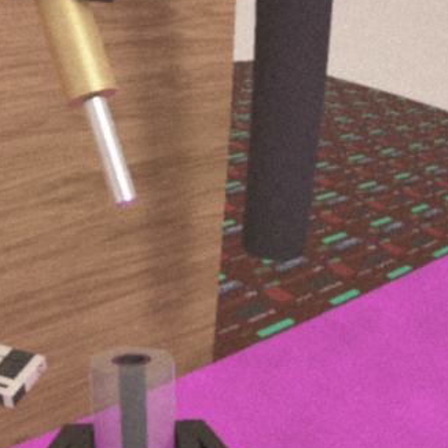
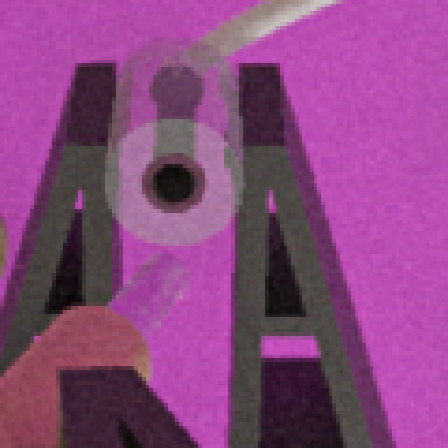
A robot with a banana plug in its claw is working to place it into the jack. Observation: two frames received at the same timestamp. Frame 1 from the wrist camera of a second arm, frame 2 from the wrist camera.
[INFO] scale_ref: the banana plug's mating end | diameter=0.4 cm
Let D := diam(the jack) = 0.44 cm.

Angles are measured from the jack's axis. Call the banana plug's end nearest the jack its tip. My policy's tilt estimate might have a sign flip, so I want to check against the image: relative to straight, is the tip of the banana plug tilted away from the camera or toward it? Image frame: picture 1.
The tip is tilted toward the camera.
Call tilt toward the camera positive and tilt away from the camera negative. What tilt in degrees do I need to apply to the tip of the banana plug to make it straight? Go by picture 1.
-6°
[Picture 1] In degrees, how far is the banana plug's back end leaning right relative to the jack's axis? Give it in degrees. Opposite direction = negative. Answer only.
-16
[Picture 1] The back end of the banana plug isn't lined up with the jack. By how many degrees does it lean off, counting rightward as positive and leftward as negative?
-16°
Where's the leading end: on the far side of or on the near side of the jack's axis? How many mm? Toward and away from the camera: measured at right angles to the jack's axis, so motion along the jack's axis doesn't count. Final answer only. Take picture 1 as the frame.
Far side, 3.0 mm
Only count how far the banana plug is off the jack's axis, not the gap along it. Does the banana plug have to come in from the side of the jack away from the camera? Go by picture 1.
Yes
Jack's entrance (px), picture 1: (131, 359)
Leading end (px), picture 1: (126, 204)
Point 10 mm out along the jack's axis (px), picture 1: (129, 298)
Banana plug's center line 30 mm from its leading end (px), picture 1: (70, 31)
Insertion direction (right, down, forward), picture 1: [0.03, 0.98, 0.22]
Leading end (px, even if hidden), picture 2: (168, 272)
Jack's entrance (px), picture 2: (173, 183)
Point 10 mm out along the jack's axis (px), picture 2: (171, 228)
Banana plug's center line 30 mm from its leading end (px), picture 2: (39, 427)
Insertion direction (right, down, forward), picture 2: [0.12, -0.33, 0.94]
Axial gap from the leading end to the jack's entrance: 24.4 mm
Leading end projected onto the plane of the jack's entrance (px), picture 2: (173, 155)
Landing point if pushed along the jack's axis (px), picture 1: (131, 354)
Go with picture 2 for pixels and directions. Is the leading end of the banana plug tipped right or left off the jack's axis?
Right
